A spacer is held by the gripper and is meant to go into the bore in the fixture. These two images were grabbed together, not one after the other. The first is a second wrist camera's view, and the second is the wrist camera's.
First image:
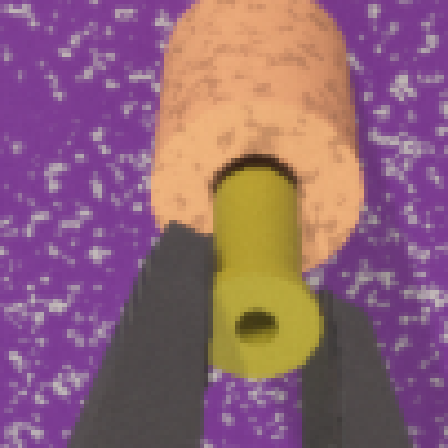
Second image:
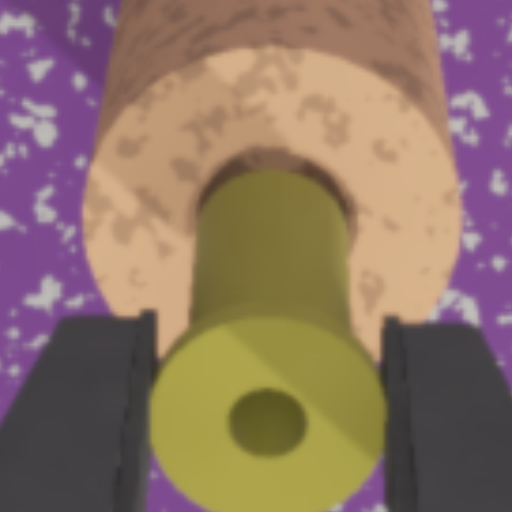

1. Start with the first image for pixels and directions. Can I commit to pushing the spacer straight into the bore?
Yes. It's lined up and straight, so slide it straight in.
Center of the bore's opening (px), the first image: [256, 194]
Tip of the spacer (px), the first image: [256, 204]
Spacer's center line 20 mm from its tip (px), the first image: [256, 308]
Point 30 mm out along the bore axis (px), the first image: [257, 352]
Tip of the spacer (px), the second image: [271, 239]
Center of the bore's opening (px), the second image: [271, 225]
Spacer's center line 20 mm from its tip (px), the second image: [268, 393]
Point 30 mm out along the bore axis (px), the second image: [267, 467]
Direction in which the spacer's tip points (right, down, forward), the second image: [0.02, -0.48, 0.88]
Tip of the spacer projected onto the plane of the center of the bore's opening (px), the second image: [271, 224]
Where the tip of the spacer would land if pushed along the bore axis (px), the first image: [256, 194]
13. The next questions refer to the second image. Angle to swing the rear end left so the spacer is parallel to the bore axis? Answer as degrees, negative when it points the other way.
0.0
